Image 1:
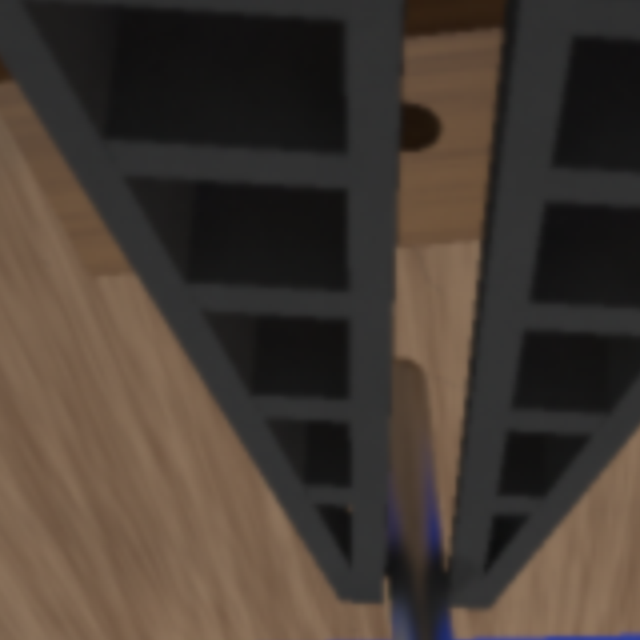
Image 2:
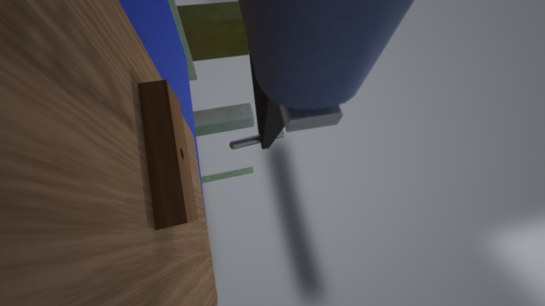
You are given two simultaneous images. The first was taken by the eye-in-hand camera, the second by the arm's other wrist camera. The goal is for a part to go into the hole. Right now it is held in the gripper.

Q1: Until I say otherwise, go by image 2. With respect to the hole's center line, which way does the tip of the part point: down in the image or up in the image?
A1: down
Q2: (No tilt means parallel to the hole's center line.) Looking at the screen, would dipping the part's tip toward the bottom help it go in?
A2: No
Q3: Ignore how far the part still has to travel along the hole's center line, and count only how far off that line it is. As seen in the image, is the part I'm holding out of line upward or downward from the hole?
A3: downward
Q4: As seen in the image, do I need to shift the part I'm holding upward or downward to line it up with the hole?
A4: upward
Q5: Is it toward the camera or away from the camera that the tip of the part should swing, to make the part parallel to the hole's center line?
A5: away
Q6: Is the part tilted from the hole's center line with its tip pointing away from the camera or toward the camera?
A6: toward
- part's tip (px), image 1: (397, 362)
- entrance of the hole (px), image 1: (406, 128)
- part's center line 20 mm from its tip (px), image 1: (411, 516)
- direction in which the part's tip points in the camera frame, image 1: [-0.10, -0.93, 0.35]
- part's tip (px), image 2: (229, 146)
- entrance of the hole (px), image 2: (182, 153)
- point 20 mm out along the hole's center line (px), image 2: (209, 148)
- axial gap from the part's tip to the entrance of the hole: 34.4 mm
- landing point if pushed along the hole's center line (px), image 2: (182, 154)
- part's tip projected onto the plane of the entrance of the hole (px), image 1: (398, 127)
